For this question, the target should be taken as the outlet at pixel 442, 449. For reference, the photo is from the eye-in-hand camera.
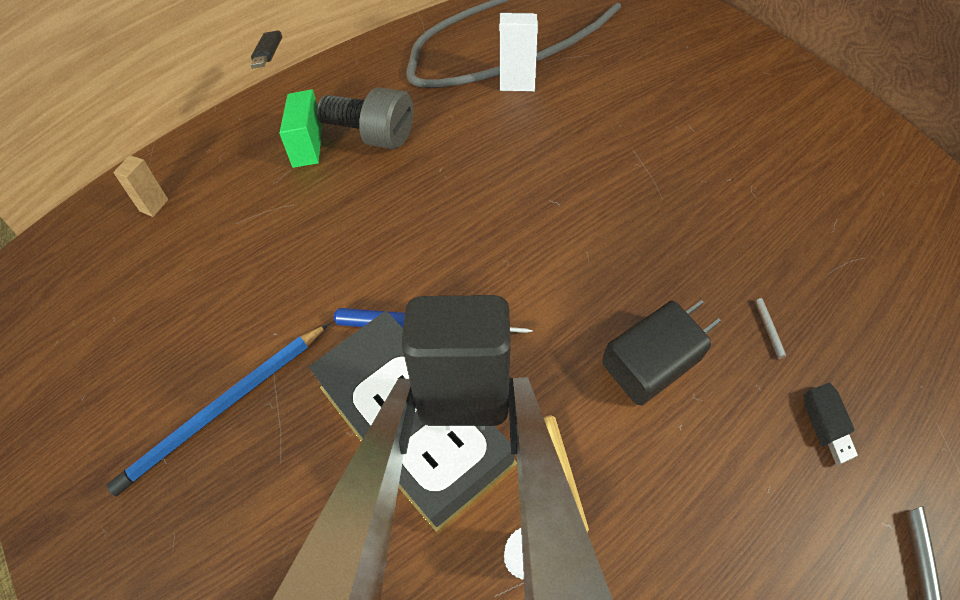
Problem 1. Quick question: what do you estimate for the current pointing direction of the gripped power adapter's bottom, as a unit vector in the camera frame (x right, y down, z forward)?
[0.02, 0.67, 0.74]

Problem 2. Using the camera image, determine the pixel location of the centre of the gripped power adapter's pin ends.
(465, 423)

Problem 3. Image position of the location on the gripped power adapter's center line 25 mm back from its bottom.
(462, 386)

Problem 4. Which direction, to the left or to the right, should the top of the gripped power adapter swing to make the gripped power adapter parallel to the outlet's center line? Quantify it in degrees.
2.5° left

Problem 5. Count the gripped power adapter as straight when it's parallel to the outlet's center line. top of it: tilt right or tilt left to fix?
left

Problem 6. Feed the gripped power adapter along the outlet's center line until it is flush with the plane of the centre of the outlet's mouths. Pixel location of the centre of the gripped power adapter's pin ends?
(467, 432)

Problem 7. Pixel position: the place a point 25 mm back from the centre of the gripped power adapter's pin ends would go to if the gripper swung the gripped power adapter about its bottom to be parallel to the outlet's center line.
(461, 398)

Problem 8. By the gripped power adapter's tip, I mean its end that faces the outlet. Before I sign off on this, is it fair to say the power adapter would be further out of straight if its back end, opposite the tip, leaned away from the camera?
Yes

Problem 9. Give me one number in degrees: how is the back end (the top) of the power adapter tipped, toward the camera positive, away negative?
-9.1°

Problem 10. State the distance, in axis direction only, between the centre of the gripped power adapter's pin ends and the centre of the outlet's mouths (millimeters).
11.0

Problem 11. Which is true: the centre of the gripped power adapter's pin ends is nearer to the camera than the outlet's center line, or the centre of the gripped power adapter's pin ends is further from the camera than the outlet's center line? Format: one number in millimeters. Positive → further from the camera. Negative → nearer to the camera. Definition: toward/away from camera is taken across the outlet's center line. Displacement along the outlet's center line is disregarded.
+4.5

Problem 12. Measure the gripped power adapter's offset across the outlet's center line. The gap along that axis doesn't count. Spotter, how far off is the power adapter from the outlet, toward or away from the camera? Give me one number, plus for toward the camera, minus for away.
-4.5 mm

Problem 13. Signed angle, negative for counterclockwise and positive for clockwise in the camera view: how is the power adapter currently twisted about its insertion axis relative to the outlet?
41.2°

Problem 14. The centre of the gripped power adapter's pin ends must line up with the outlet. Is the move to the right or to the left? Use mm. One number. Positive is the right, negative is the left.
-10.5
